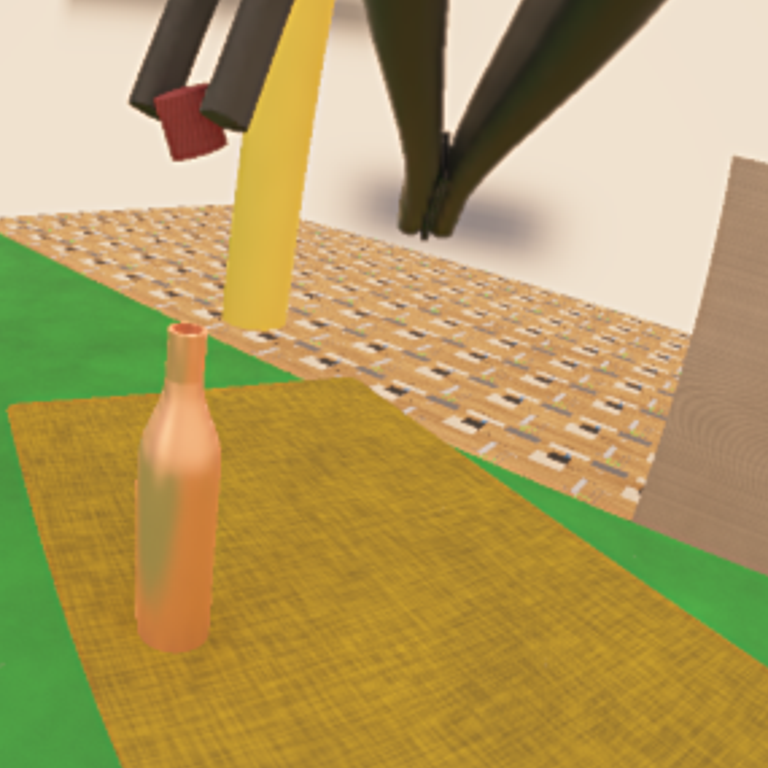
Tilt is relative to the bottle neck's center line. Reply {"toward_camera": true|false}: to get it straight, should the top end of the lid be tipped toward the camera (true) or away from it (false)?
{"toward_camera": false}
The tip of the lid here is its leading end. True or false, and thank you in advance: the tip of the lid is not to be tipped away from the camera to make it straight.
True
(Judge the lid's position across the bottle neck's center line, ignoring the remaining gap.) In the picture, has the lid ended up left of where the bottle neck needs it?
Yes
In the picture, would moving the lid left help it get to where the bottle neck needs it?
No
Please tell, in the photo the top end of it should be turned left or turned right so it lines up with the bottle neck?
right
